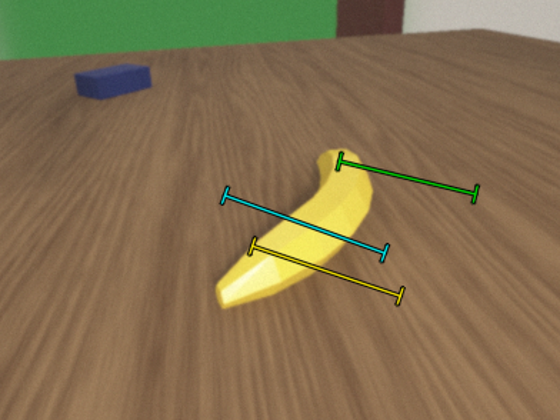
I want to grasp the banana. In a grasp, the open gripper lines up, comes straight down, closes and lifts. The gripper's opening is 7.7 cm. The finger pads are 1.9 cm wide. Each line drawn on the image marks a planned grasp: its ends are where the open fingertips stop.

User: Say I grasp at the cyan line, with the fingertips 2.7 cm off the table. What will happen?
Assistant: The fingers miss it, and close on air.
